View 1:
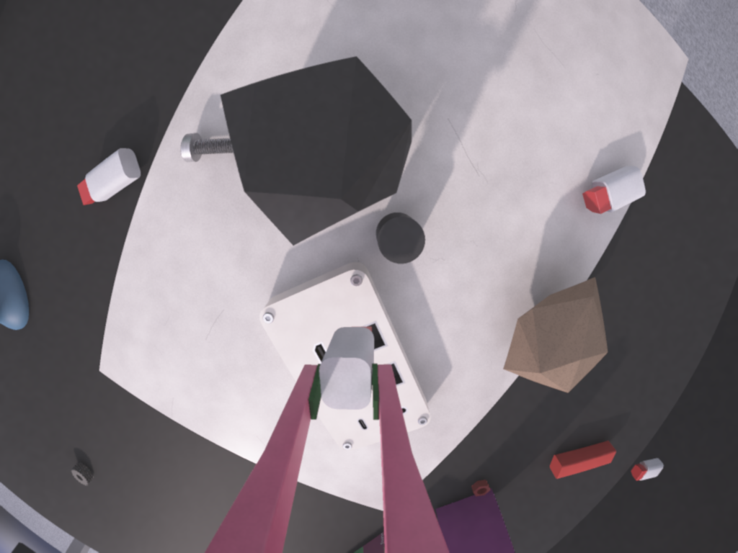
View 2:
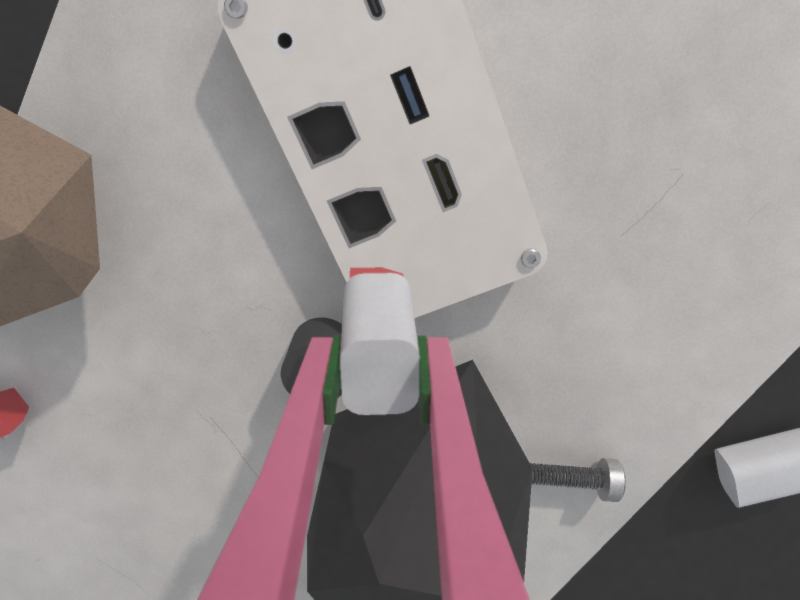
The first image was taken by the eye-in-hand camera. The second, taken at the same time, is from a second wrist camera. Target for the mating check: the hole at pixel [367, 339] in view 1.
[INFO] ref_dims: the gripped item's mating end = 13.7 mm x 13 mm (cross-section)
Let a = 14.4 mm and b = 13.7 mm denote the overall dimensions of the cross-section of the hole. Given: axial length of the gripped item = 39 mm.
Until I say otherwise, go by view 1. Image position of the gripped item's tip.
(355, 340)

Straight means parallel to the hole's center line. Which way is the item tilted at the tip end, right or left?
Right

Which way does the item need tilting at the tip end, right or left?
Left

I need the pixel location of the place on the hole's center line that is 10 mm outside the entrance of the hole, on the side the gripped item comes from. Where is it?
(367, 348)

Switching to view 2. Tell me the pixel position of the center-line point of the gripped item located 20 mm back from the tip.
(378, 329)

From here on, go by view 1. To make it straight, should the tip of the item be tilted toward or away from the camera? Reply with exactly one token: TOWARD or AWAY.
TOWARD

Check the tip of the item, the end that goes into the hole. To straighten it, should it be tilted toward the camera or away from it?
Toward the camera

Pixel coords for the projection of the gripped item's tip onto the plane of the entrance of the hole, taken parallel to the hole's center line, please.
(356, 316)

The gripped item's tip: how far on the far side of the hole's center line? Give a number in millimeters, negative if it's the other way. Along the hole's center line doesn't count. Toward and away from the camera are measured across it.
-12.6

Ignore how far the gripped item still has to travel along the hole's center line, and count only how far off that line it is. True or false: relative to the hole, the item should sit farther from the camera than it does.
True

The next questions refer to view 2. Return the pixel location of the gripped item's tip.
(376, 289)

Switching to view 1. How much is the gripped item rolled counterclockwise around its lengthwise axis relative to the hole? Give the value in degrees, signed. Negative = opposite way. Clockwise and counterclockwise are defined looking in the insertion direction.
-23

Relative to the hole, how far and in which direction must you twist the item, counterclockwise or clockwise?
Twist it 23° counterclockwise.

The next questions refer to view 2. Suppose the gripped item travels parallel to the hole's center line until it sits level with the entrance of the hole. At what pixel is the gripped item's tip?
(381, 255)

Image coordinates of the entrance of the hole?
(363, 214)

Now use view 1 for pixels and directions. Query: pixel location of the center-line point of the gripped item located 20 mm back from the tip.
(351, 360)

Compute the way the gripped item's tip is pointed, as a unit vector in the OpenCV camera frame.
[0.05, -0.20, 0.98]

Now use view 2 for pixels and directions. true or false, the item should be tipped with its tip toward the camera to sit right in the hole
false

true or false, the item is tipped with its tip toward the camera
true
